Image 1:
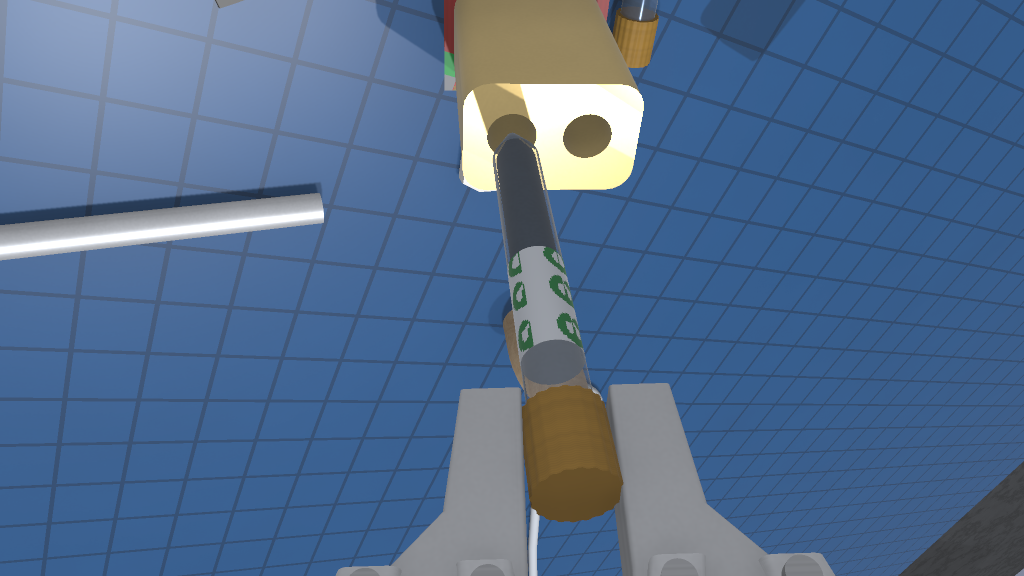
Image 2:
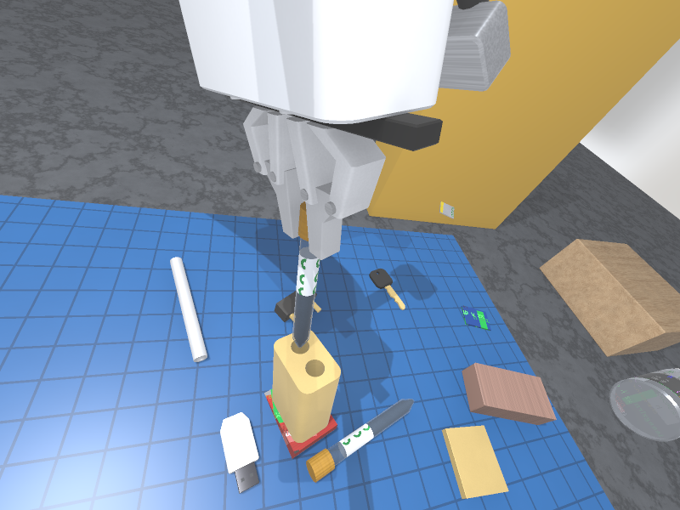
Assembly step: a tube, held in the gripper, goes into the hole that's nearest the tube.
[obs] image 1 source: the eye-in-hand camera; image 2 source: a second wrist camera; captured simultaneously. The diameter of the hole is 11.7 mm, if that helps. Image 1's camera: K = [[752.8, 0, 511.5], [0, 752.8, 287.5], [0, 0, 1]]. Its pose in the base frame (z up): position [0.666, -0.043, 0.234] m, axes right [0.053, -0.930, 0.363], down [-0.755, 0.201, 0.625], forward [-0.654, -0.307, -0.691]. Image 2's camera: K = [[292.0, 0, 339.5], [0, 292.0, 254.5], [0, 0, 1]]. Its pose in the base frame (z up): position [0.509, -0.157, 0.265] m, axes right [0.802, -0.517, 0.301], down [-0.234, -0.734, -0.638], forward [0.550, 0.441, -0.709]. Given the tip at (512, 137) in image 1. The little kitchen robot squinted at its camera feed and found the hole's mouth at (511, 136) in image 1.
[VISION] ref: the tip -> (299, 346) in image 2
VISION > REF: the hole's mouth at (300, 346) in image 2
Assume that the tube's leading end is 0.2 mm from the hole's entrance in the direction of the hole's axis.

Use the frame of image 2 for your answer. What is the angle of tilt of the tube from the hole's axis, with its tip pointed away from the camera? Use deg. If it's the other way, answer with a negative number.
0
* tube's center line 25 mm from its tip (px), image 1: (523, 198)
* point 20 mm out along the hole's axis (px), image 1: (520, 183)
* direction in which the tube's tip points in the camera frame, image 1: [-0.09, -0.66, 0.75]
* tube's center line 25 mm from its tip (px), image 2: (302, 318)
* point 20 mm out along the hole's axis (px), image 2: (302, 324)
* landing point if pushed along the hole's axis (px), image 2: (299, 346)
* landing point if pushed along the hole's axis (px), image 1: (511, 137)
